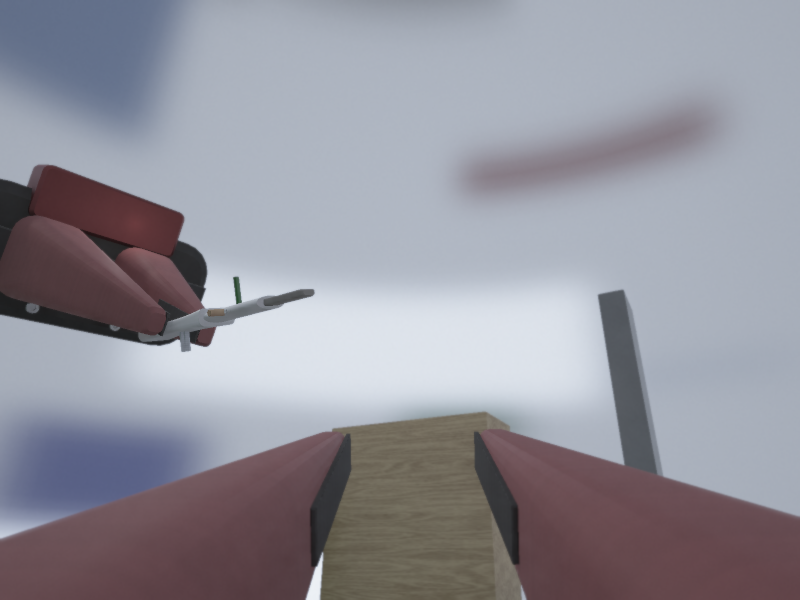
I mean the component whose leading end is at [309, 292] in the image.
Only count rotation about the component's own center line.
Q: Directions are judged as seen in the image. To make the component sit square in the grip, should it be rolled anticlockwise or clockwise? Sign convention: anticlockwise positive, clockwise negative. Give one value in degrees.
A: -17.1
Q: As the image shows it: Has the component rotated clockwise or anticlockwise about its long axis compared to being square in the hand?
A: Anticlockwise
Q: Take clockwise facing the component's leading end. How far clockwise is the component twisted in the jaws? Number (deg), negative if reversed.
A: -17.1
